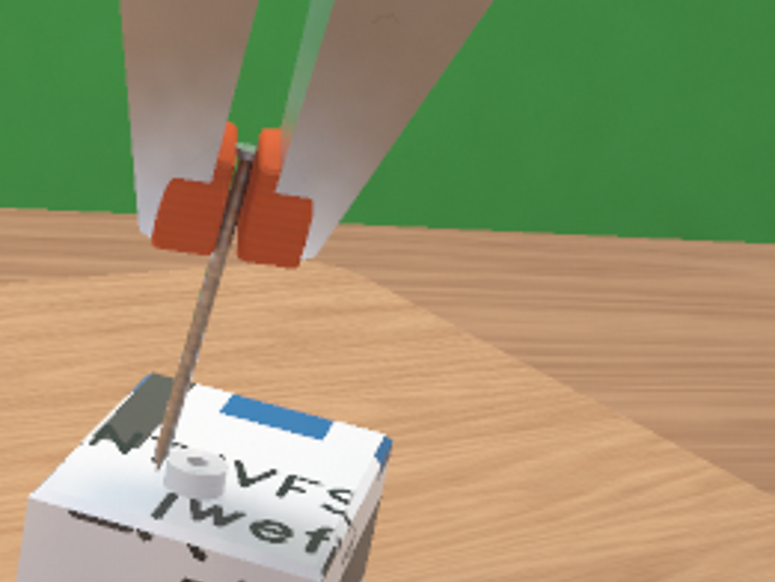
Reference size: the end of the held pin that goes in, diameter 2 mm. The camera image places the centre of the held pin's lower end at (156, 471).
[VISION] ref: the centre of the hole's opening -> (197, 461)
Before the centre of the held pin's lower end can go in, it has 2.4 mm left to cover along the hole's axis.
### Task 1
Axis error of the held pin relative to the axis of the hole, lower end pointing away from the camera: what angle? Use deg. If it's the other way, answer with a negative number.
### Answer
-3
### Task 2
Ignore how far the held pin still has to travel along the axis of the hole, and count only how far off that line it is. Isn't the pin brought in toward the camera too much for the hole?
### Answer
Yes
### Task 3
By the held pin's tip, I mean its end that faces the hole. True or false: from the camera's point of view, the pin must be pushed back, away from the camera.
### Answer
True
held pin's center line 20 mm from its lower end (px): (200, 321)
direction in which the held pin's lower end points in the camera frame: [-0.26, 0.93, 0.25]
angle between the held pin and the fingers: 30 degrees
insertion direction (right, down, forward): [-0.15, 0.95, 0.29]
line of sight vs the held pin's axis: 68 degrees
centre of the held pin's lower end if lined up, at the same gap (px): (200, 444)
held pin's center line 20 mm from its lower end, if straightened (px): (182, 319)
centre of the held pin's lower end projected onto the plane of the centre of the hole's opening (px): (153, 489)
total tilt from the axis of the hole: 7 degrees
